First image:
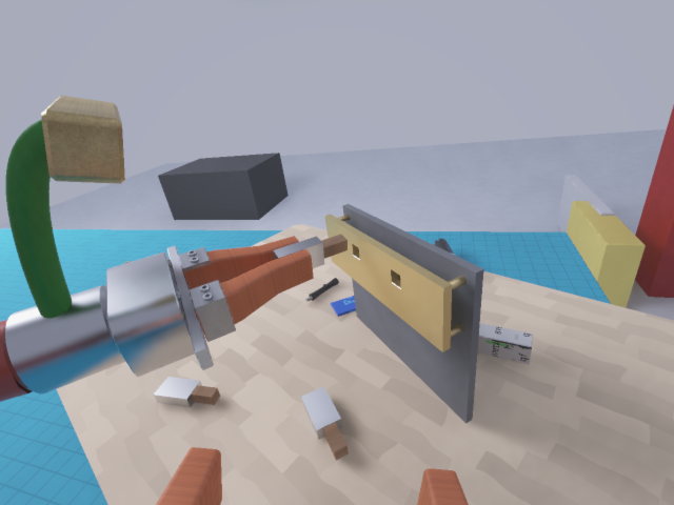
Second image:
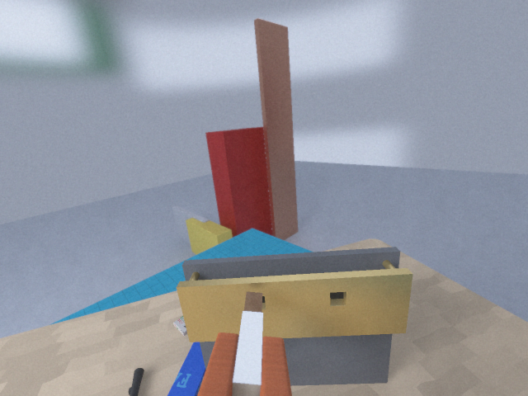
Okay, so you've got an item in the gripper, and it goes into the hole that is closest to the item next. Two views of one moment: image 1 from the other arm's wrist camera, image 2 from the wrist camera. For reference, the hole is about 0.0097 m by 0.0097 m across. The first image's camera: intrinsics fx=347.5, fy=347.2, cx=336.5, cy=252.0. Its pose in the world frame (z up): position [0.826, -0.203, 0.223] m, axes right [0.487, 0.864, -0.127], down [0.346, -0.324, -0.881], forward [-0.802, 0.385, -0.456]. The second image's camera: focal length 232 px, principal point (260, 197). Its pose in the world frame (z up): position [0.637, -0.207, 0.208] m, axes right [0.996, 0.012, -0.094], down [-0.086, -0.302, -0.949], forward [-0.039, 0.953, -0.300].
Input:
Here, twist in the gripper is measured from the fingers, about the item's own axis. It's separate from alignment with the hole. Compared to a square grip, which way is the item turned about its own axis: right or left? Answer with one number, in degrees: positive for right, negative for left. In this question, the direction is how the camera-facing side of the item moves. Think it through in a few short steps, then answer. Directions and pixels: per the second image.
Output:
Across its tip, its midline runs from (246, 297) to (261, 299)
Square in the fingers, that would run from (246, 297) to (261, 299)
So it's rolled about 0°
So: 0

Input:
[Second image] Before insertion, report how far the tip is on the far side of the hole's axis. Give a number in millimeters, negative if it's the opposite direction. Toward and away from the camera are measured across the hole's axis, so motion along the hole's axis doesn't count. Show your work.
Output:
The second image: tip at (254, 298), hole at (257, 303)
The first image: tip at (344, 241), hole at (355, 251)
Let g be the gap along the axis, d the offset away from the second image's camera, and s the offset to the right in the second image
s ≈ -2.2 mm
In the second image it looks -2.4 mm out along the axis: 0.67 g + 0.74 d + 0.01 s = -2.4
In the first image it looks -9.5 mm across the axis (down is positive): 0.77 d + 0.64 s = -9.5
Solving: g = 8.1 mm, d = -10.5 mm
So: -10.5
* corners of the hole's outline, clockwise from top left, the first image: (351, 243), (358, 248), (359, 259), (353, 255)
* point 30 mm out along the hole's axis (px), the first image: (320, 264)
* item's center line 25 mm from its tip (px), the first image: (313, 252)
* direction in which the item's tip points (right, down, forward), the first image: [0.87, -0.32, 0.37]
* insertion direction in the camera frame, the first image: [0.87, -0.32, 0.37]
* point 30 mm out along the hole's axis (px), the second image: (254, 348)
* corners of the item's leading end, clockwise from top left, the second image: (246, 291), (262, 292), (261, 305), (245, 304)
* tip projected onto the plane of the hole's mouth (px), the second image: (254, 288)
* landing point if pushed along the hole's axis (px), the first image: (354, 238)
